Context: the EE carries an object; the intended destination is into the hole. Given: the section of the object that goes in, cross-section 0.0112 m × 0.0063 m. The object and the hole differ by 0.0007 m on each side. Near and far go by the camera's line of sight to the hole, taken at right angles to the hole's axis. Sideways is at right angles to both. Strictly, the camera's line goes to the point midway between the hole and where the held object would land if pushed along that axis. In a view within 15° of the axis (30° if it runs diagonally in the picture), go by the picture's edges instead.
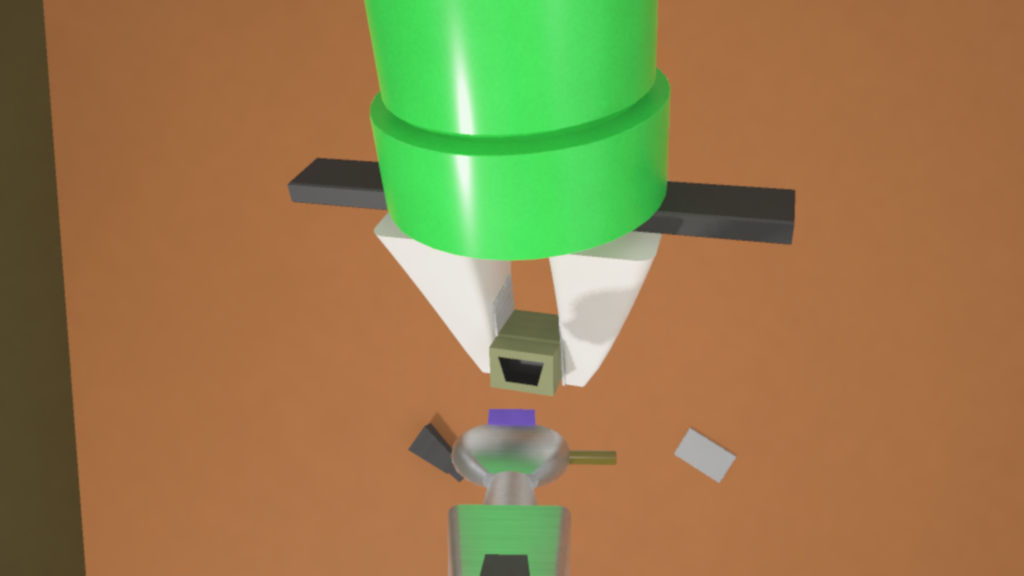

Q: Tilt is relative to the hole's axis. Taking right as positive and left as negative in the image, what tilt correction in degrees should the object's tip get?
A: 11.0°
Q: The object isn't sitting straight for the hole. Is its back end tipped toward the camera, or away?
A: Toward
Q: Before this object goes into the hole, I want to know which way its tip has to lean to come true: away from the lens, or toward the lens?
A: Toward the lens
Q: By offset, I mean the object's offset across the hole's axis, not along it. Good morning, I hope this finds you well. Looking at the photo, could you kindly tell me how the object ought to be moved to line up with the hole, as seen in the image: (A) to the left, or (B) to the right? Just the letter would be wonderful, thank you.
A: A
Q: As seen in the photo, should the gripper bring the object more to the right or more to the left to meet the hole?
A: It should bring it more to the left.
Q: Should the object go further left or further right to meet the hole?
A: left
